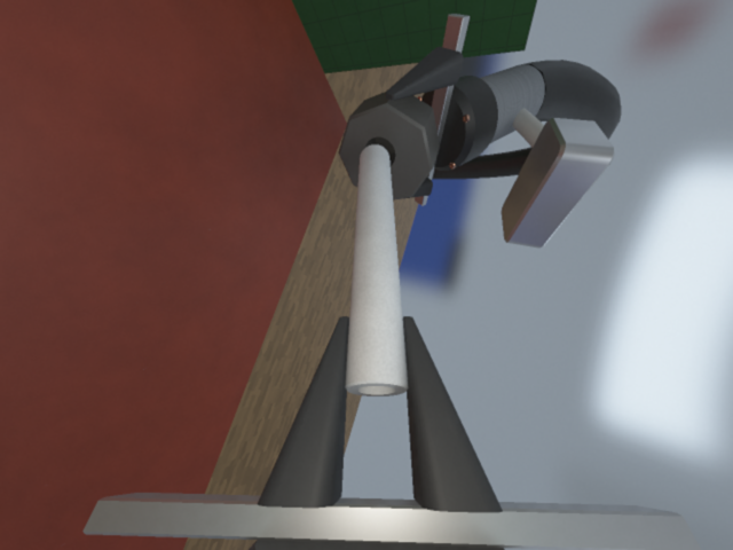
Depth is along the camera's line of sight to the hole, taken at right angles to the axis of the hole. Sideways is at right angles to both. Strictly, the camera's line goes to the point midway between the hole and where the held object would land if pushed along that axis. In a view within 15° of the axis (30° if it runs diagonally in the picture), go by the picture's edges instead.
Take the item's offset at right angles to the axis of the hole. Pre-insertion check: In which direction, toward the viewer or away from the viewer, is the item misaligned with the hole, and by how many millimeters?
Toward the viewer, 2.2 mm

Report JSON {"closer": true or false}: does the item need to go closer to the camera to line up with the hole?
{"closer": false}

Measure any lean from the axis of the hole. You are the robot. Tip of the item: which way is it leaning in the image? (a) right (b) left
b

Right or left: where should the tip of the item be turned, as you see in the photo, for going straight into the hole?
right

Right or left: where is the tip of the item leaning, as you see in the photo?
left

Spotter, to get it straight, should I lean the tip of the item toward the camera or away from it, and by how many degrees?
Toward the camera, 9.2°

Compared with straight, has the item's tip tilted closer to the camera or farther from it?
Farther from the camera.
